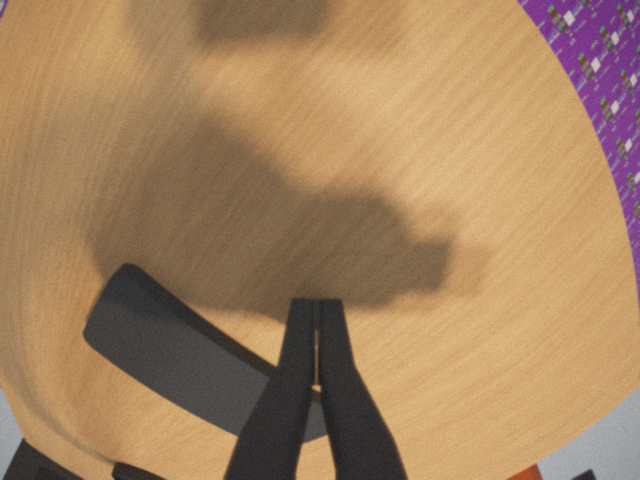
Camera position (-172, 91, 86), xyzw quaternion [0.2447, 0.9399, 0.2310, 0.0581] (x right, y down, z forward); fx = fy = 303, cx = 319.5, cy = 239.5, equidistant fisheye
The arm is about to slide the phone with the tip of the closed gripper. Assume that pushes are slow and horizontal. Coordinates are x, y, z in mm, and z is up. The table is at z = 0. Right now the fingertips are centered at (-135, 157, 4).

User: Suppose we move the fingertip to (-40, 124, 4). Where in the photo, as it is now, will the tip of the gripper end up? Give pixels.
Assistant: (110, 335)

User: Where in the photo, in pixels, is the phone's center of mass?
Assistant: (214, 386)

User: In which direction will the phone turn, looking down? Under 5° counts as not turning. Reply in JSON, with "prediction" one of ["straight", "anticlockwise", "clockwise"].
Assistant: {"prediction": "anticlockwise"}

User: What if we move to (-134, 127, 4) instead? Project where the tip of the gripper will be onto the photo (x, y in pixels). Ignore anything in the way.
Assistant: (269, 262)

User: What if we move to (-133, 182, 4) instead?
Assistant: (342, 360)

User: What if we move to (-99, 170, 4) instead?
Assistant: (261, 365)
